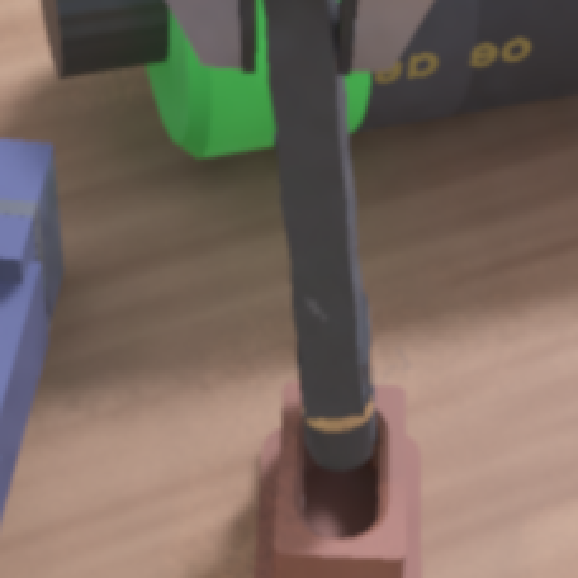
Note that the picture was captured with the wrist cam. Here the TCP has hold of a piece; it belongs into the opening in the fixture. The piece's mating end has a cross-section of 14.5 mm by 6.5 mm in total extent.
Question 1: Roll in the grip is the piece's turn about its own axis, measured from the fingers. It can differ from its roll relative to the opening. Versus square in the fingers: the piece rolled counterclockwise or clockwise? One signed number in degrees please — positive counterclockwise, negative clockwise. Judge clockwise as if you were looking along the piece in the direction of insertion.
-1
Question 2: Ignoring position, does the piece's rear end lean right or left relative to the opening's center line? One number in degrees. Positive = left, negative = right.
7
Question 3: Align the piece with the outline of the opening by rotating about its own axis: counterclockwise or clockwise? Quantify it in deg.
Clockwise, 1°
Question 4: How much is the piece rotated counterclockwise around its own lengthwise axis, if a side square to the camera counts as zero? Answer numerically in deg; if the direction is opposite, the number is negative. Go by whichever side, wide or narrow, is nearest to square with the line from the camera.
-4
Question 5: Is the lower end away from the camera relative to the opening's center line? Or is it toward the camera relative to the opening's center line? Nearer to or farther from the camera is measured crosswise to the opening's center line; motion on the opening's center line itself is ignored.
Away
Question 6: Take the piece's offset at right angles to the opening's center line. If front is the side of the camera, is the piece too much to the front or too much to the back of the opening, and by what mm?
Too much to the back, 3.1 mm.
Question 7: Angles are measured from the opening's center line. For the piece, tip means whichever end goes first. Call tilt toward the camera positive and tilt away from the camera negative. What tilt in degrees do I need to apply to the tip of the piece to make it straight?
-12°
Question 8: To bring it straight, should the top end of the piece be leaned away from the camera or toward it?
Lean it 12 degrees toward the camera.
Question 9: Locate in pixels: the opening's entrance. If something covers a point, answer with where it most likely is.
(342,466)
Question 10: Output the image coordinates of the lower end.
(341,427)
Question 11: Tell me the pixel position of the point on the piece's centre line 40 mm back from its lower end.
(306,54)
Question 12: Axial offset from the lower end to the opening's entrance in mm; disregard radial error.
1.9 mm
